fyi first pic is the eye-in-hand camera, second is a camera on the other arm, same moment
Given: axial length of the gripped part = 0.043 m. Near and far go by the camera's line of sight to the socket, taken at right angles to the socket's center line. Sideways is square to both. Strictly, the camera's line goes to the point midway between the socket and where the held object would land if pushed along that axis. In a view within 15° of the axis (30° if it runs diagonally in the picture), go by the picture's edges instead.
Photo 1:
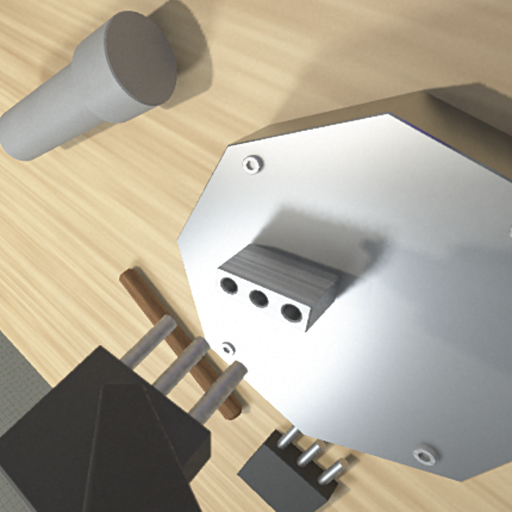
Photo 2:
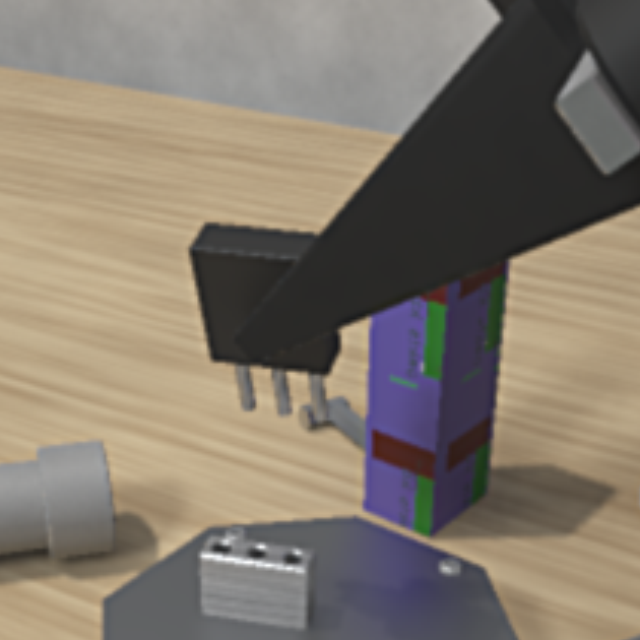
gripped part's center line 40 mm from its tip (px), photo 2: (260, 251)
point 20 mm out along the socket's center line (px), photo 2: (256, 473)

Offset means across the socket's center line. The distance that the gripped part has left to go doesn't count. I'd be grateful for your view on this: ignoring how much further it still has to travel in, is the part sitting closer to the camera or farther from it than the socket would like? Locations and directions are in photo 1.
closer

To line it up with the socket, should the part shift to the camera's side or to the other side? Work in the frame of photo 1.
the other side
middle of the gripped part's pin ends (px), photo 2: (284, 411)
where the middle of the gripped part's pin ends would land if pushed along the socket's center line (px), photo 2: (285, 532)

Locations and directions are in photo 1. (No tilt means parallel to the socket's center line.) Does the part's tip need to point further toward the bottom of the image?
Yes

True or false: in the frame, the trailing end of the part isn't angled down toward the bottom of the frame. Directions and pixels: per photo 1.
False

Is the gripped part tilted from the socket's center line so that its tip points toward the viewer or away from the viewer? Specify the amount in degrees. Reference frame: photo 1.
toward, 13.8°
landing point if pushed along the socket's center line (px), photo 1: (279, 275)
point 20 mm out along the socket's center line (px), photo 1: (212, 340)
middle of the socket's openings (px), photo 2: (257, 552)
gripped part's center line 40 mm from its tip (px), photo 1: (50, 505)
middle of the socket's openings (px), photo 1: (258, 299)
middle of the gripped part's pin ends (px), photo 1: (203, 342)

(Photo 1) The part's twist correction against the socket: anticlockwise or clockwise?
The twist correction is anticlockwise.

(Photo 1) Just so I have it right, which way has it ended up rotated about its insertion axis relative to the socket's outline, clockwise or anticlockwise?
Clockwise
